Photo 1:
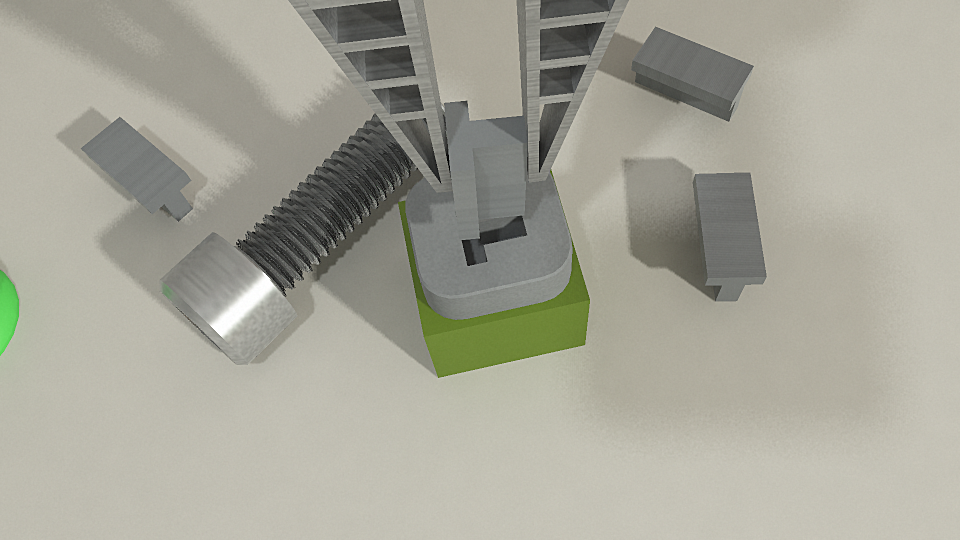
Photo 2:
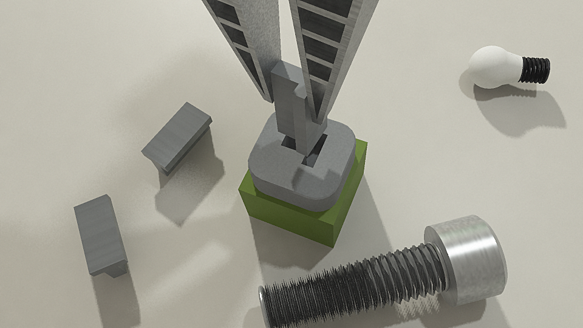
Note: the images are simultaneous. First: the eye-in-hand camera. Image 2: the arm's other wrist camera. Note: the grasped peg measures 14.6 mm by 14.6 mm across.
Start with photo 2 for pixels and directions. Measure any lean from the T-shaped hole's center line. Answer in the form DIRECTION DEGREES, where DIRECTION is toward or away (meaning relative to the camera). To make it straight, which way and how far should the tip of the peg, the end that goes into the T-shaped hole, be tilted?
away 6
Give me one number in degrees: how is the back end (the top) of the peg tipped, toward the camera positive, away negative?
-6°
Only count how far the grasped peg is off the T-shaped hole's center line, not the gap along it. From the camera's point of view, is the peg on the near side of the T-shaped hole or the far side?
The near side.
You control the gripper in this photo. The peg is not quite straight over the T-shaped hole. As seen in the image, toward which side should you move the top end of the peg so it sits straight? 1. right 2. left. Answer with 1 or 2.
2
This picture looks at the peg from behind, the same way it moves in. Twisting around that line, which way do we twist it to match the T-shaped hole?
Counterclockwise.
